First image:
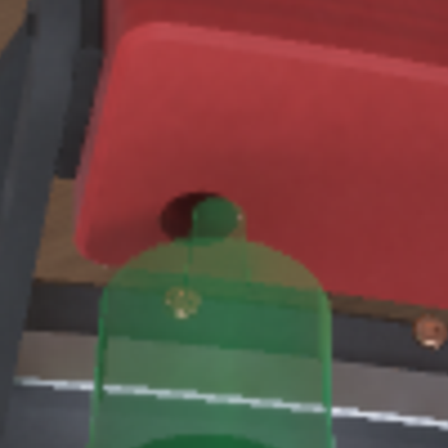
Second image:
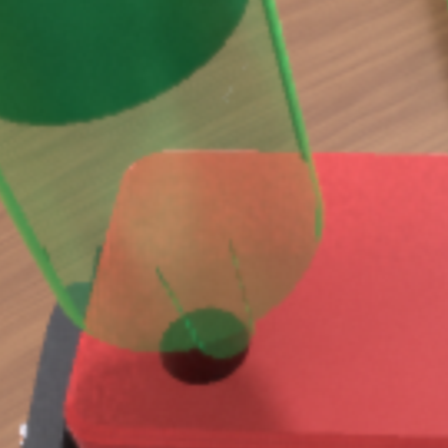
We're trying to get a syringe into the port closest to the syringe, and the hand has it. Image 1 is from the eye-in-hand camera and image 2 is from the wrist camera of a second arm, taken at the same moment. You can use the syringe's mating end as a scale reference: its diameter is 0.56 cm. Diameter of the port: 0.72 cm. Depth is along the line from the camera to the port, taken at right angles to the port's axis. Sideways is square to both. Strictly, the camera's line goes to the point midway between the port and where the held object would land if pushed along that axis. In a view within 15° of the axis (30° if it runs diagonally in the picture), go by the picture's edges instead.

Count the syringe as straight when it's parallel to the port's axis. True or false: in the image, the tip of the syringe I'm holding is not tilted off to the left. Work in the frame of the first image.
True

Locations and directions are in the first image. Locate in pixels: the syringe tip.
(218, 216)

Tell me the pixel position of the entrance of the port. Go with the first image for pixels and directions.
(199, 219)

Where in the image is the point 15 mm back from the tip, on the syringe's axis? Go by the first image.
(214, 338)

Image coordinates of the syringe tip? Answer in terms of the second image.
(225, 332)

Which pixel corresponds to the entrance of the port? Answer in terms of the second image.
(204, 345)

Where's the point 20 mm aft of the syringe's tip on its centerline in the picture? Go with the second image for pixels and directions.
(154, 157)

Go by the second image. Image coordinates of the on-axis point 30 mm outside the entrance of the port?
(121, 48)

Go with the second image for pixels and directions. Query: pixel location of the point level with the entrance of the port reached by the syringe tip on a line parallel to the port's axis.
(225, 335)

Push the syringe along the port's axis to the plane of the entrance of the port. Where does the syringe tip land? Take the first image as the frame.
(218, 214)

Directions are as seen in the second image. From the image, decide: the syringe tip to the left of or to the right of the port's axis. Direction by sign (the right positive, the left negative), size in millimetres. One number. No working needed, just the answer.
1.8
